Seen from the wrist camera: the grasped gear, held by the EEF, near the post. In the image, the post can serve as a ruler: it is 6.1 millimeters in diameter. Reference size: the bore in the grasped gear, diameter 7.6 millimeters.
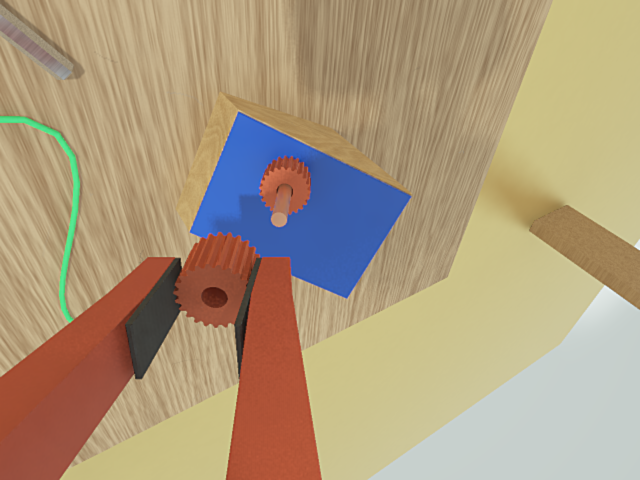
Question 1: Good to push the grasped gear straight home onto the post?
No. Tilt the grasped gear's tail end 4° toward the viewer, pivoting on its leading end. Shift the grasped gear 13.4 mm to the right and 5.3 mm toward the viewer. Then guide it straight on.
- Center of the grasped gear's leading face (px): (225, 263)
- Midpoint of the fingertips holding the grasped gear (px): (220, 279)
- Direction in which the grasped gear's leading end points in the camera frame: [-0.01, -0.51, 0.86]
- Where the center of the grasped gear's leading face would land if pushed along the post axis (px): (241, 221)
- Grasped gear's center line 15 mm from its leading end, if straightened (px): (215, 288)
